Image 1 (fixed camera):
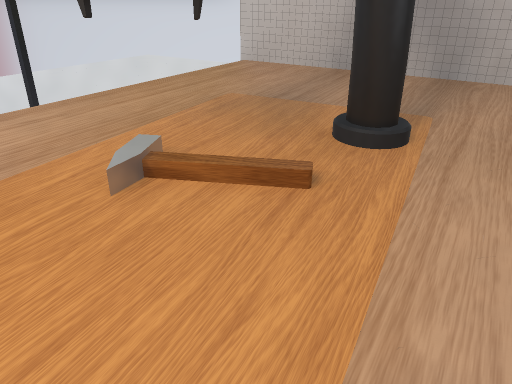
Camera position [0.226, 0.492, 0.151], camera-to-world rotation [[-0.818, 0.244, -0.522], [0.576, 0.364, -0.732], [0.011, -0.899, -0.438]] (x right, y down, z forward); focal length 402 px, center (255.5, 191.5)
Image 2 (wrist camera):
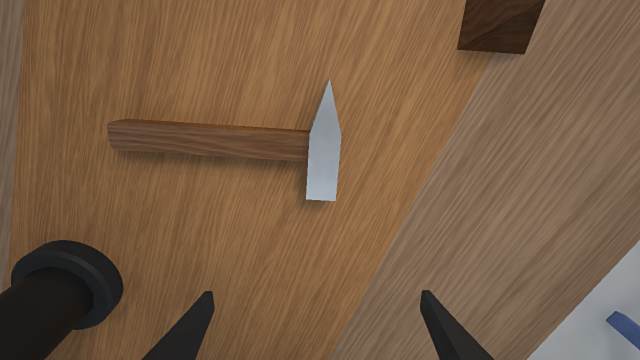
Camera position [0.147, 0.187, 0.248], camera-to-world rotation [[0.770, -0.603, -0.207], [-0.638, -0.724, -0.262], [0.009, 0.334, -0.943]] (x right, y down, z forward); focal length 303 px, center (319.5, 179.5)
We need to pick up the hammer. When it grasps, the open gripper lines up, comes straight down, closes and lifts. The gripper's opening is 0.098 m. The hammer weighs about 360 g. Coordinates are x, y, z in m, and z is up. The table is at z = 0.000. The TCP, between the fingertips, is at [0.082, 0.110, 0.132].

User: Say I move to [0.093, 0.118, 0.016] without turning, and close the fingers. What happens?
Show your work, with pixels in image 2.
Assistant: Open fingertips: [261, 186] and [380, 186]
Their height above the table: 0.016 m
Way in: clear.
The fingers overlap it by 0.007 m from their tips.
Width at the pads: 0.024 m
Once gripped, the pads press on it head-on.
Weight: about 360 g
Center of mass: [313, 150], 0.031 m horizontally from the middle of where it's gripped
The pads can hold that.
Answer: It's held firmly, and lifts cleanly.

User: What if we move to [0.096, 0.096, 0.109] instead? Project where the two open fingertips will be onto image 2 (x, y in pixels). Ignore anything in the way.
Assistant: [262, 272] and [441, 271]

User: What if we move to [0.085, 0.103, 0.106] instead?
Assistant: [240, 272] and [416, 271]

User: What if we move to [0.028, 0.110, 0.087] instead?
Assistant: [177, 294] and [328, 293]

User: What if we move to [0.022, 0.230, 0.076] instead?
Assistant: [21, 158] and [190, 158]
